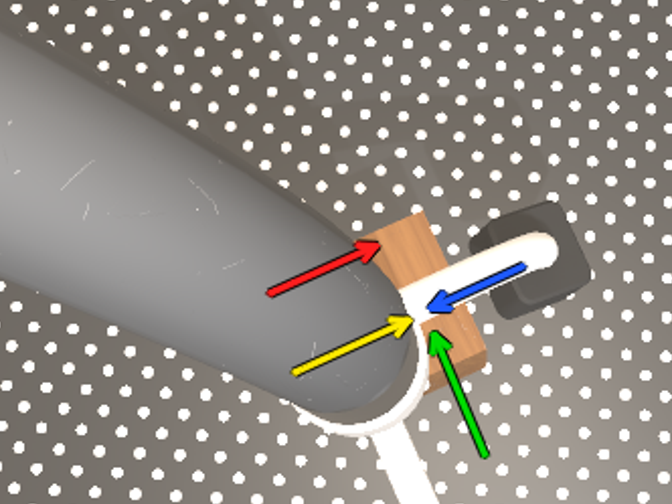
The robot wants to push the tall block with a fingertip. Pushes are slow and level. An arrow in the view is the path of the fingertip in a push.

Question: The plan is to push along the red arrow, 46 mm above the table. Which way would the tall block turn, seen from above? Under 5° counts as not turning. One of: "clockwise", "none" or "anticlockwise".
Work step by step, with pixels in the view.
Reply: The push goes from [270, 293] to [375, 245].
In the view, it goes mostly right.
The center of mass is at [421, 307].
The push's line passes above the center of mass.
Pushing right, above the center of mass, turns it clockwise.
Answer: clockwise
